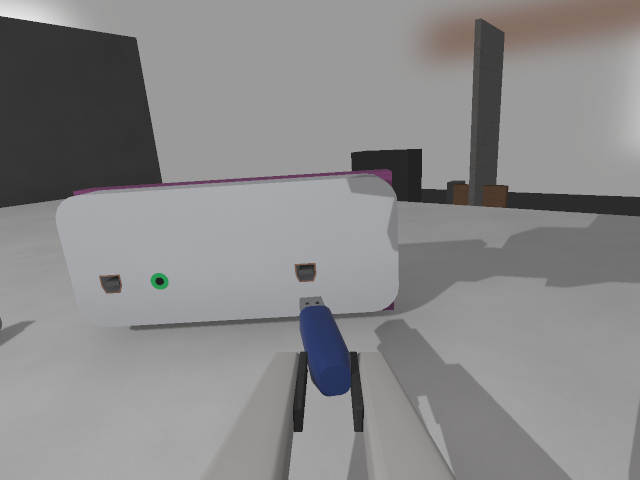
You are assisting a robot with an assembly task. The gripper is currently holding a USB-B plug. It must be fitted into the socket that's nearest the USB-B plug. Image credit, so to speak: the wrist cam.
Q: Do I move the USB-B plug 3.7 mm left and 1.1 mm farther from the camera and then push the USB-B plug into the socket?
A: No. Swing the USB-B plug's rear end 11° left and 2° farther from the camera, pivoting on its tip. Roll it 4° counterclockwise, as seen from its rear end. Then make that move, and push it straight in.
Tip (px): [310, 305]
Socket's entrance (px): [305, 272]
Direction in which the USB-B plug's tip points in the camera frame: [-0.19, -0.25, 0.95]
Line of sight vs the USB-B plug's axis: 26°
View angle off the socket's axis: 21°
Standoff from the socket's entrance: 36.2 mm
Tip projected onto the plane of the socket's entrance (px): [314, 271]
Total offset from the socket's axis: 3.9 mm
